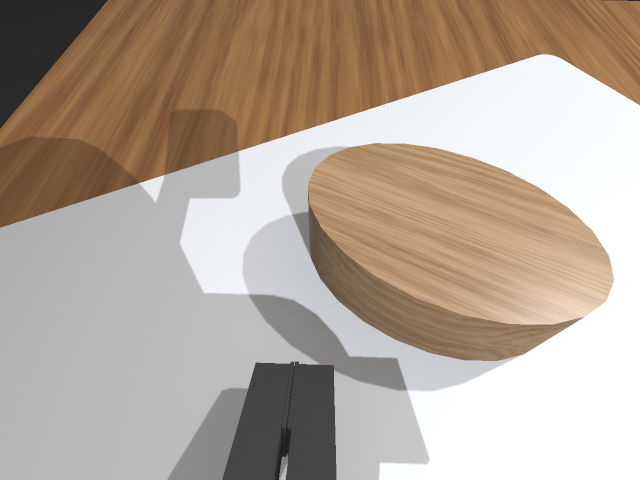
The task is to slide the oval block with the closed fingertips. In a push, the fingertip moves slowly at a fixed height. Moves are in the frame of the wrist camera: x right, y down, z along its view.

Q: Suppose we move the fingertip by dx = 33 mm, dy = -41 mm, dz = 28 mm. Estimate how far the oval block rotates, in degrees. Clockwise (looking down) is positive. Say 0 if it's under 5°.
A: 14

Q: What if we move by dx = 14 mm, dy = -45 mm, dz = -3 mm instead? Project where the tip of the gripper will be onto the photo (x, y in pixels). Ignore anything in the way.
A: [336, 242]

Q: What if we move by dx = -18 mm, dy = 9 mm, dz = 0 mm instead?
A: [241, 400]

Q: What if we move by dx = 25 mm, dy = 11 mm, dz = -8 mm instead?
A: [373, 419]

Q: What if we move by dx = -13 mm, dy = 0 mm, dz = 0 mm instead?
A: [256, 375]
